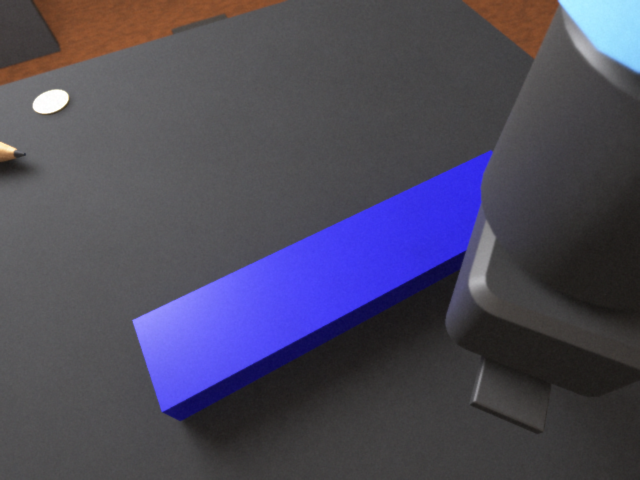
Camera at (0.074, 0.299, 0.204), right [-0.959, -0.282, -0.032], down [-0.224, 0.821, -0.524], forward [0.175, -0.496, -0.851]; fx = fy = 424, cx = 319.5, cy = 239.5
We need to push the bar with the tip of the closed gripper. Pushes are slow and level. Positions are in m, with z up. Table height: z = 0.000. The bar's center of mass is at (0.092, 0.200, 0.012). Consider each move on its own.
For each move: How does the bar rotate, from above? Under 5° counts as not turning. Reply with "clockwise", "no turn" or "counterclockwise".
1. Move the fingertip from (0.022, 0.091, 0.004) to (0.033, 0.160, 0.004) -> clockwise
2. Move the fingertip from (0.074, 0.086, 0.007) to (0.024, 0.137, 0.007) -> clockwise
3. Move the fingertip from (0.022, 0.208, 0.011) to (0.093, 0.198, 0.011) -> counterclockwise
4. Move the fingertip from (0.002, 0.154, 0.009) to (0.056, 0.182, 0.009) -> counterclockwise
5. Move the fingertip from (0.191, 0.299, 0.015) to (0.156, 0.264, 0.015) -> no turn
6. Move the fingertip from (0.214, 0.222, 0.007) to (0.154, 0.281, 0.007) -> counterclockwise
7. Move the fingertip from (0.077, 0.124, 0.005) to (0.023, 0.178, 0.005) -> clockwise
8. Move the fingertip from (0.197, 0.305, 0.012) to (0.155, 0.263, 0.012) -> no turn
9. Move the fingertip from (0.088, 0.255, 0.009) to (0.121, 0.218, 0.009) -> clockwise
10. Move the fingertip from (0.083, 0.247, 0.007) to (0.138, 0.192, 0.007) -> clockwise
